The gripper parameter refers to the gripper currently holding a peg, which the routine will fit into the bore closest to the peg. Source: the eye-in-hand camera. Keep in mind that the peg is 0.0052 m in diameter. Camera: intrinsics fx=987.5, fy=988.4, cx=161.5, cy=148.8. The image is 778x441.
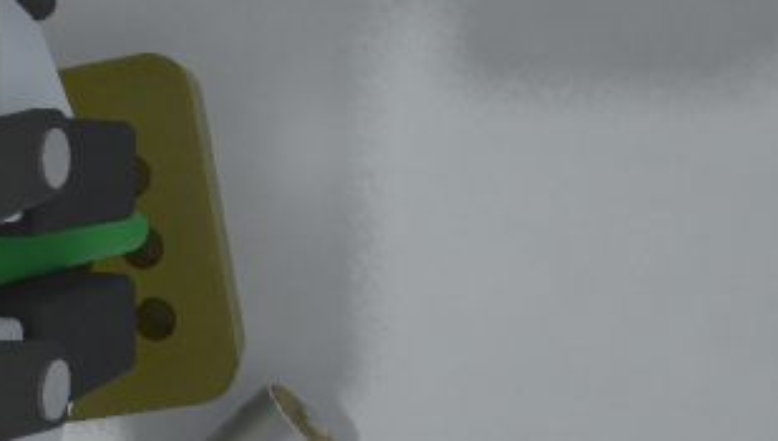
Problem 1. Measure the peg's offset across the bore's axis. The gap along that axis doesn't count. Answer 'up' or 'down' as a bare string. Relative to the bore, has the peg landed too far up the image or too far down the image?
up
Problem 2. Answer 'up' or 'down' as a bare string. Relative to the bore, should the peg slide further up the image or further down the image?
down
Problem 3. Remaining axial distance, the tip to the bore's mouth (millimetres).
Can't tell exactly from nearly end-on: roughly 0 to 3 mm. A look from the side would settle it.
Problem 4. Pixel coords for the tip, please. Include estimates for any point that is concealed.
(136, 227)
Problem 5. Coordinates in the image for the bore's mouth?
(142, 247)
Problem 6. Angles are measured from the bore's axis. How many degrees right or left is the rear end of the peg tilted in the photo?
12° left.
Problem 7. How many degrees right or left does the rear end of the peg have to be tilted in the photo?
12° right.
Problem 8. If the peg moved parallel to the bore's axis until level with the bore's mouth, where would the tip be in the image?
(138, 226)
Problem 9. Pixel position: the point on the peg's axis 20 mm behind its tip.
(63, 242)
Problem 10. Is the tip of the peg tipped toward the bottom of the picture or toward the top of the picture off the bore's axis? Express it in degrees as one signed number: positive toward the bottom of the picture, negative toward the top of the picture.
0
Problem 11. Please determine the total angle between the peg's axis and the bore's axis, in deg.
12
